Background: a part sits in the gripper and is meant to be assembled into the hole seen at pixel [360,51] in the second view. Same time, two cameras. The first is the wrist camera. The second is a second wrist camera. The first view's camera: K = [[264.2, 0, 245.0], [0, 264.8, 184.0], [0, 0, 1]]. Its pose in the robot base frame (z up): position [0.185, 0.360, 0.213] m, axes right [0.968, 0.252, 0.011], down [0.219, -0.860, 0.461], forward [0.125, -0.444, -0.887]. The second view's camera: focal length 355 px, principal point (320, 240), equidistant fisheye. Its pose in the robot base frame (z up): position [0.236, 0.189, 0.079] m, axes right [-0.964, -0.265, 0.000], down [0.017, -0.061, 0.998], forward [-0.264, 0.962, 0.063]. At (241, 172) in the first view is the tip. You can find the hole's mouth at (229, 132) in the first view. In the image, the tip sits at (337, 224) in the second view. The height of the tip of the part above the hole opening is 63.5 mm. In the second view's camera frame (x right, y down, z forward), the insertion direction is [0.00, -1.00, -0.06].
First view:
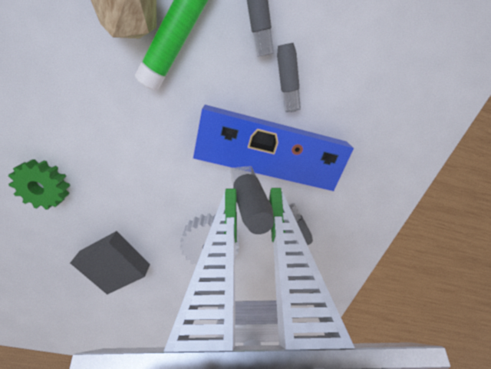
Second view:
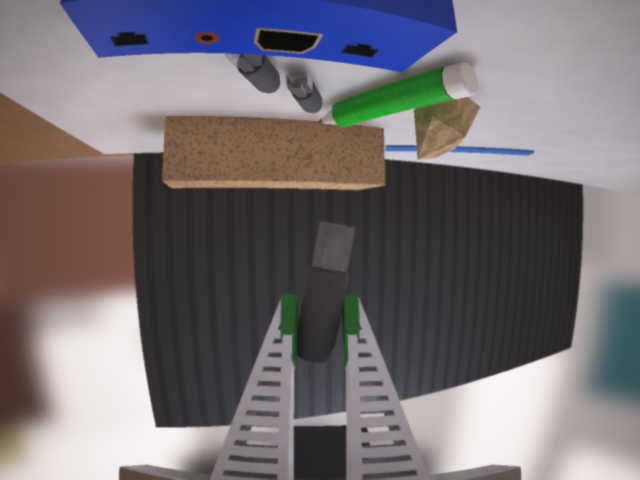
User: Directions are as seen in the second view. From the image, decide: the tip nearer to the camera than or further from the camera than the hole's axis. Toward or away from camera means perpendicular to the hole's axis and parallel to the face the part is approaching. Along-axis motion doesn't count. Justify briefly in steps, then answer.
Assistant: The second view: tip at (337, 224), hole at (360, 51)
The first view: tip at (241, 172), hole at (229, 132)
Let g be the gap along the axis, d the offset away from the second view's camera, and s the offset to the right in the second view
s ≈ -8.5 mm
In the second view it looks 54.6 mm out along the axis: 0.89 g + 0.45 d + 0.02 s = 54.6
In the first view it looks 20.0 mm out along the axis: 0.29 g - 0.92 d + 0.26 s = 20.0
Solving: g = 63.6 mm, d = -4.1 mm
=> Nearer
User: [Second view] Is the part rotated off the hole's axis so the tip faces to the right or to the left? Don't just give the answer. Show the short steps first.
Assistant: Tip at (337, 224)
30 mm back along its center line: (320, 313)
If it were straight, that would be at (336, 313)
The difference has a component of 15.5 px to the left
At about 2.97 px/mm, that's 15.5 / 2.97 = 5.2 mm
Its rear end leans asin(5.2 / 30) = 10° that way, so its tip points to the right
=> Right
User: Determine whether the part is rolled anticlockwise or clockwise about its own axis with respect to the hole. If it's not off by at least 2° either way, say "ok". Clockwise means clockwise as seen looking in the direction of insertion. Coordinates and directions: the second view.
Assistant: Anticlockwise
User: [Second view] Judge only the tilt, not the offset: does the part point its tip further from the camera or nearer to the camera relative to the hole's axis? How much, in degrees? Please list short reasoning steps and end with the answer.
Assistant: Tip at (337, 224)
30 mm back along its center line: (320, 313)
If it were straight, that would be at (336, 313)
The difference has a component of 1.7 px nearer to the camera
At about 0.8 px/mm, that's 1.7 / 0.8 = 2.1 mm
Its rear end leans asin(2.1 / 30) = 4° that way, so its tip points further from the camera
=> 4° further
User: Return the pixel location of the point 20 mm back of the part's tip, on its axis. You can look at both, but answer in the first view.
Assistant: (248, 190)
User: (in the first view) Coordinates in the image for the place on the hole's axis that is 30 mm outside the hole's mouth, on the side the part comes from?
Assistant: (227, 145)
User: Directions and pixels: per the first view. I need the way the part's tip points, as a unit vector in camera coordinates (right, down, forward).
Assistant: [-0.19, -0.50, 0.85]
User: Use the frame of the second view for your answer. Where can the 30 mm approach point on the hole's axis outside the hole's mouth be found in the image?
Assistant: (362, 127)
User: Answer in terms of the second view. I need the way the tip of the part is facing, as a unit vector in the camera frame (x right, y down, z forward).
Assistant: [0.18, -0.98, -0.01]
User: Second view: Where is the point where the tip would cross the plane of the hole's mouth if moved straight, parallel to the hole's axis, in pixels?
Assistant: (336, 45)
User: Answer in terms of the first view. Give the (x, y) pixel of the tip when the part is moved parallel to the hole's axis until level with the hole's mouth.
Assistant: (241, 137)
